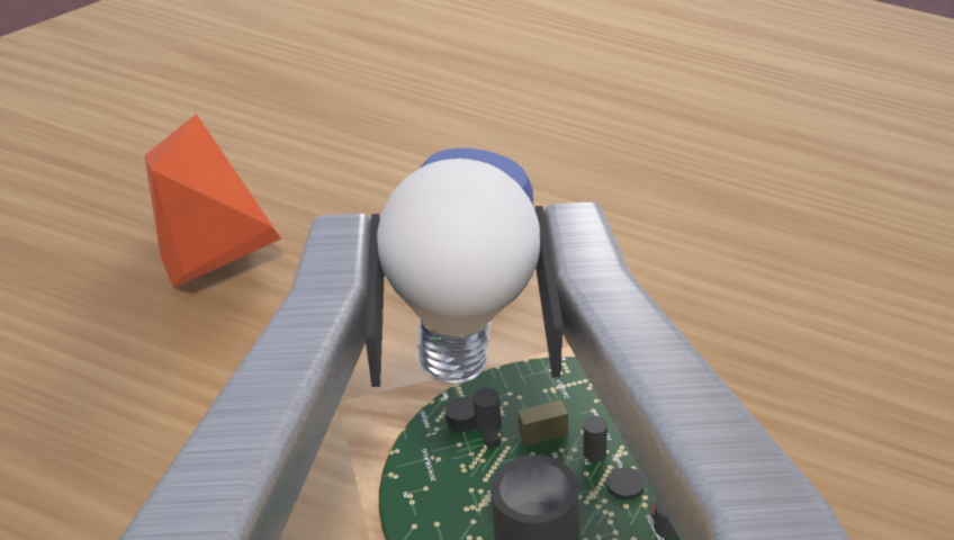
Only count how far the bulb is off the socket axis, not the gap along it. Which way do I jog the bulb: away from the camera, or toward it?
away
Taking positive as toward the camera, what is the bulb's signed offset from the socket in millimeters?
+2.0 mm
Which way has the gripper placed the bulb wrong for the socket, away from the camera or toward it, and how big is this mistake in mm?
Toward the camera, 2.0 mm.
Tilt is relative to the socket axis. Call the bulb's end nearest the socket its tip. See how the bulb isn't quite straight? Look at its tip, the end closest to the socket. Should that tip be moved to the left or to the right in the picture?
Right
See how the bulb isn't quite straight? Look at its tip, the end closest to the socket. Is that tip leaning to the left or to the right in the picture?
Left
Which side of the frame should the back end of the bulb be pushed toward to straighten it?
Left
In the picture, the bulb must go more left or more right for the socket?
More right
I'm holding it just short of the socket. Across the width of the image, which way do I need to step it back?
To the right.
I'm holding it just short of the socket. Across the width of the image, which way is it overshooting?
To the left.
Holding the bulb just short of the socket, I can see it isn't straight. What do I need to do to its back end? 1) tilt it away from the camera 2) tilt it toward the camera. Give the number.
1
